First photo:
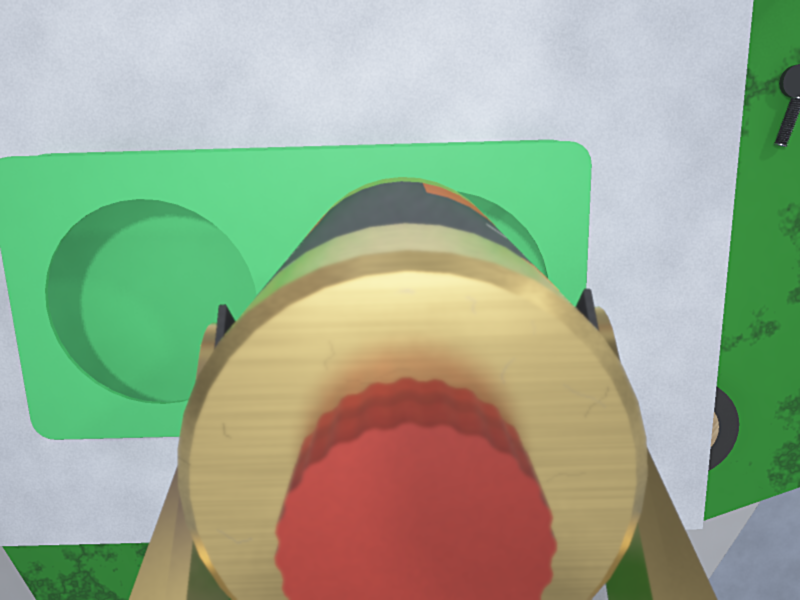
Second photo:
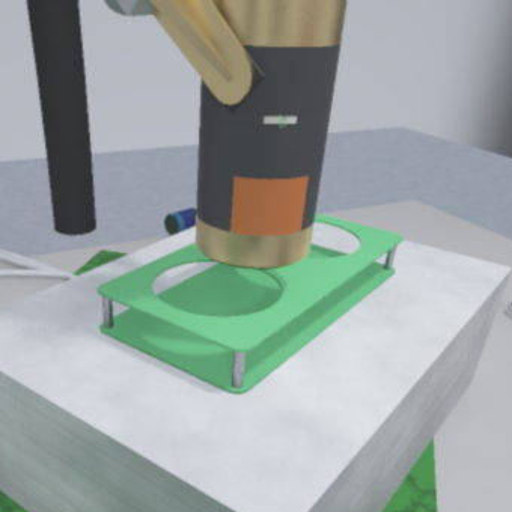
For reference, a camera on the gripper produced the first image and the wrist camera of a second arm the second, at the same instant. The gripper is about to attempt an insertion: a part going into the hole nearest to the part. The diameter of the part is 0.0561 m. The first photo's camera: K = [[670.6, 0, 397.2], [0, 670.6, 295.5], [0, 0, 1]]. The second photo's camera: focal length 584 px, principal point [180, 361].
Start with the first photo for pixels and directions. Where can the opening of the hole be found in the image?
[442, 297]
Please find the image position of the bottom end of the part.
[403, 278]
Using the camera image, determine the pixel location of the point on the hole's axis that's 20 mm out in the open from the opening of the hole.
[447, 315]
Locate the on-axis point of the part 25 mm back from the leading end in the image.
[404, 300]
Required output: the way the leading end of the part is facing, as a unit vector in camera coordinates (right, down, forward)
[0.00, -0.25, 0.97]
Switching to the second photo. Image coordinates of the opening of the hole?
[217, 285]
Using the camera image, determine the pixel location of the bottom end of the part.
[251, 247]
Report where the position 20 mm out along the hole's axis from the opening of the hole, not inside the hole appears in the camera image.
[219, 248]
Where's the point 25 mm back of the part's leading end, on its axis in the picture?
[256, 197]
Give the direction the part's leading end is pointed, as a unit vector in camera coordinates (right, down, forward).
[-0.02, 0.84, 0.55]
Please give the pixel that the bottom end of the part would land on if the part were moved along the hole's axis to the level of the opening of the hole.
[248, 283]
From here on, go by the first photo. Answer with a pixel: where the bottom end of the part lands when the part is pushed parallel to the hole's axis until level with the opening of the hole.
[403, 264]
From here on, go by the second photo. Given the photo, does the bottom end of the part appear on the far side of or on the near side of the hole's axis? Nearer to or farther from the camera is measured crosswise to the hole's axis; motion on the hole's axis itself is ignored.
far side
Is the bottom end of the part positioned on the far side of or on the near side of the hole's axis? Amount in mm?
4.2 mm to the far side
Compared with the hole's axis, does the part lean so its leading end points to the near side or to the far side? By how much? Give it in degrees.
0 degrees
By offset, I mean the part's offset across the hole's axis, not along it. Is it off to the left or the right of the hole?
right
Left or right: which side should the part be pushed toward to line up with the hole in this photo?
left
